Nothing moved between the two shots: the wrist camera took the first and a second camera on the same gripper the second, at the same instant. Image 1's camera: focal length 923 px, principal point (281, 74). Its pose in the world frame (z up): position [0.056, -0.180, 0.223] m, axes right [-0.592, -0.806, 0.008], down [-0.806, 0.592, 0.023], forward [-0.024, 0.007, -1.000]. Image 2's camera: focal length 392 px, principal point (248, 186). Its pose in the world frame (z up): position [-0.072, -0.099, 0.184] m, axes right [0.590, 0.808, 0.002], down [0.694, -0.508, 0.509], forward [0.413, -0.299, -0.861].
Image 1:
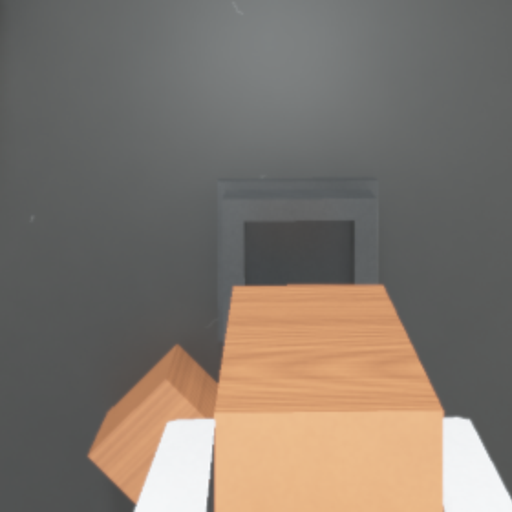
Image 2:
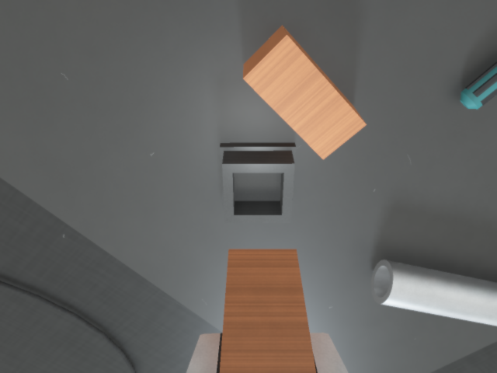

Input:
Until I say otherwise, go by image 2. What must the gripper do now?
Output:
It's lined up and straight, so slide it straight in.
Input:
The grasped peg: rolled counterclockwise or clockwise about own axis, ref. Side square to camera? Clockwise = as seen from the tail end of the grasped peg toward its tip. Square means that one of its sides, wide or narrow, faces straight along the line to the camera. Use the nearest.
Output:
clockwise
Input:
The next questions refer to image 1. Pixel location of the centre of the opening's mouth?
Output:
(299, 275)
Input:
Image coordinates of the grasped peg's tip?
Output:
(308, 359)
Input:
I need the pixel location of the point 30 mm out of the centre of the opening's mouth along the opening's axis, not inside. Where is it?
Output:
(304, 313)
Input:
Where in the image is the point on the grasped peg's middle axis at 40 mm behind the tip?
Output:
(322, 473)
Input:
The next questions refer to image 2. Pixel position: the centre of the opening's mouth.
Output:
(258, 194)
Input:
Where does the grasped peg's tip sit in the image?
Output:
(262, 274)
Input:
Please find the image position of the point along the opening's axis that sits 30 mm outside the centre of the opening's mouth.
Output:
(259, 231)
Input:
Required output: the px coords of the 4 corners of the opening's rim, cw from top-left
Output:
(232, 173), (284, 172), (281, 215), (233, 215)
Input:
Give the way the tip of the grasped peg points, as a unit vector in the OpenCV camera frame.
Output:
[0.00, -0.51, 0.86]
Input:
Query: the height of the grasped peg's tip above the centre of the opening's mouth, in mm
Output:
55.8 mm
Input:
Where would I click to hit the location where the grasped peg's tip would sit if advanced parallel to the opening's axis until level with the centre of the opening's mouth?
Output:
(258, 194)
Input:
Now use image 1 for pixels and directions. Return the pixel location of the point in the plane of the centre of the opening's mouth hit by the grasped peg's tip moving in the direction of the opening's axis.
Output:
(299, 275)
